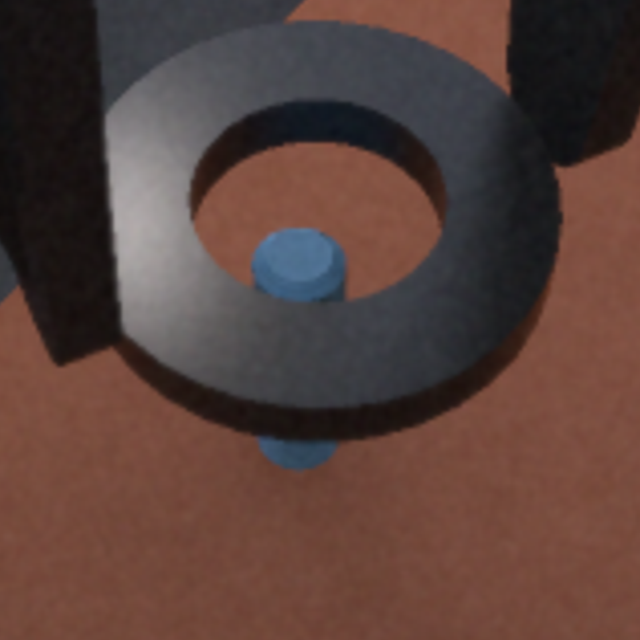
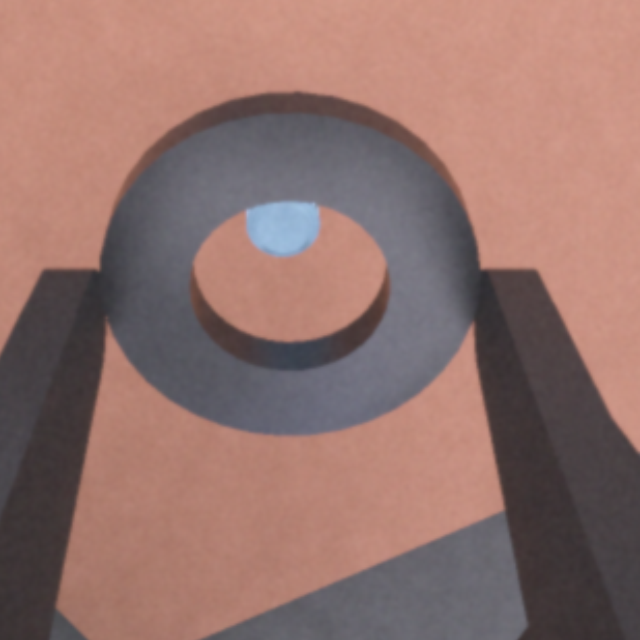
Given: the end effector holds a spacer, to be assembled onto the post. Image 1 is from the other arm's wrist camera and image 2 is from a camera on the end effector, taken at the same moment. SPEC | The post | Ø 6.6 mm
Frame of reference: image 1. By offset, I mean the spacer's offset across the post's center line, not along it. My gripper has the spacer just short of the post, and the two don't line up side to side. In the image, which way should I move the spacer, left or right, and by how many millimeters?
Left, 1.2 mm
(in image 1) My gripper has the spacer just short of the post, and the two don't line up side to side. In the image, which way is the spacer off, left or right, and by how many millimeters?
Right, 1.2 mm
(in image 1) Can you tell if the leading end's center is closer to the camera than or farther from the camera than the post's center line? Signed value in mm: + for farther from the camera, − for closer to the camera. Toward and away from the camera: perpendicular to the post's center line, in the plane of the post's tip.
-1.2
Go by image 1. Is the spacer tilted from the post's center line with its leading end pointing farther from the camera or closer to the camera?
farther
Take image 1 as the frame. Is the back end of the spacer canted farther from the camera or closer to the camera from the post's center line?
closer
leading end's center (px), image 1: [317, 238]
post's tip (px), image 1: [299, 255]
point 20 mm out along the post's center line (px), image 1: [300, 42]
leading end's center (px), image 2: [289, 263]
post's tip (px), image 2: [283, 229]
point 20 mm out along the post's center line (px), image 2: [286, 355]
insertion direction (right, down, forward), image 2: [-0.02, -0.53, 0.85]
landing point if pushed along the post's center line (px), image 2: [289, 245]
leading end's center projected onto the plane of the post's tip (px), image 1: [316, 268]
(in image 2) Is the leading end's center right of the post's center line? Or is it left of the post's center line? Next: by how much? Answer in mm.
right, 0.5 mm
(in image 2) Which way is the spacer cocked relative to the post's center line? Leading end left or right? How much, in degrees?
right, 1 degree
